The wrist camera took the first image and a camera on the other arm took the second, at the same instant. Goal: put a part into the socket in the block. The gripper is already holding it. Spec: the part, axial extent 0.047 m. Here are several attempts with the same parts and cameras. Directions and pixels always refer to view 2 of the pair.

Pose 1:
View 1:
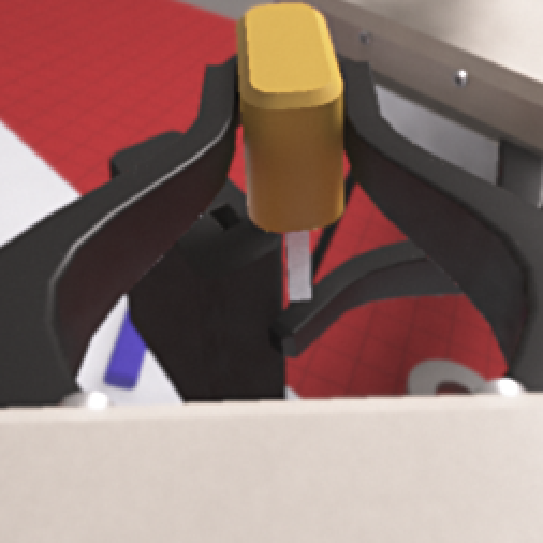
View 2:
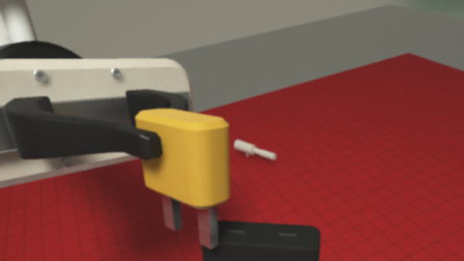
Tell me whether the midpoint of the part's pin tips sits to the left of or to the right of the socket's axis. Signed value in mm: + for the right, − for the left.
-28.3

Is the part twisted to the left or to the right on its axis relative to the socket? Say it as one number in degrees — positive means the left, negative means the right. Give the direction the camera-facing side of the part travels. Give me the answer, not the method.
+31

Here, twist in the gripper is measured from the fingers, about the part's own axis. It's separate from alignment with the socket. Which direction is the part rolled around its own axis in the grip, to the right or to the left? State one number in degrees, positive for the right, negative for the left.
+4

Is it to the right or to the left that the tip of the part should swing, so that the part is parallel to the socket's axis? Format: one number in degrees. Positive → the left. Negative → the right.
-2

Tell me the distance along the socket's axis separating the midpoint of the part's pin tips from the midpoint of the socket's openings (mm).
0.6 mm

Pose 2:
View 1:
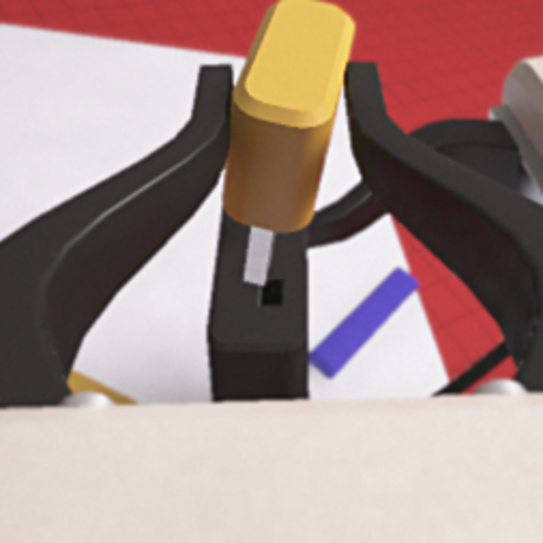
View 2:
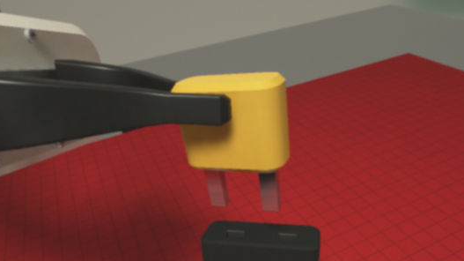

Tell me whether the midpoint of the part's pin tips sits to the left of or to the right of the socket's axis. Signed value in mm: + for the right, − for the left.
-5.6

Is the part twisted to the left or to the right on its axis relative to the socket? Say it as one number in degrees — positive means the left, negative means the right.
+11

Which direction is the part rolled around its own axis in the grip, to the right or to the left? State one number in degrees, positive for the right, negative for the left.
-13

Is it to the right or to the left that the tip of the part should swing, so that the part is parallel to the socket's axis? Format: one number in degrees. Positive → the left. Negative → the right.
+6

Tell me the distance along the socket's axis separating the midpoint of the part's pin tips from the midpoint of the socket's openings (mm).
12.2 mm

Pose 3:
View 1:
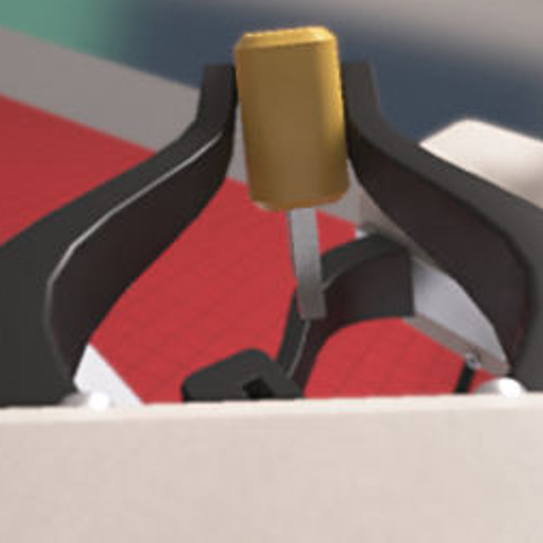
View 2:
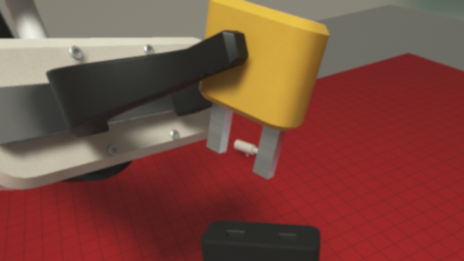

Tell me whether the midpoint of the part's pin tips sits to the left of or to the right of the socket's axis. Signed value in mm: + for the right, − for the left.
-7.7

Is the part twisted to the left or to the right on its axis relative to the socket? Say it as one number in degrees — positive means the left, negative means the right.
+26

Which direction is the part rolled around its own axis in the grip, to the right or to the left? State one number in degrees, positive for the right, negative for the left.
+3

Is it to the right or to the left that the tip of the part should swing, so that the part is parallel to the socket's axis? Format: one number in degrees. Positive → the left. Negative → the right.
-13

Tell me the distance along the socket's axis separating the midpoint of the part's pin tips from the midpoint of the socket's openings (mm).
30.9 mm
